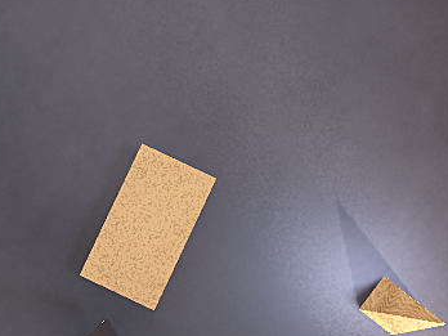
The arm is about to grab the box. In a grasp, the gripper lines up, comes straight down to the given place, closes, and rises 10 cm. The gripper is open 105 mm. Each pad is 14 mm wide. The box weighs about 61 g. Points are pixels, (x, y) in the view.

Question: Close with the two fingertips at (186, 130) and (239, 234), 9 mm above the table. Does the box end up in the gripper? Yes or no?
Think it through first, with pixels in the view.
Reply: Way in: clear.
The fingers overlap it by 20 mm from their tips.
They only catch its edge, so the first finger pushes it aside.
Answer: No
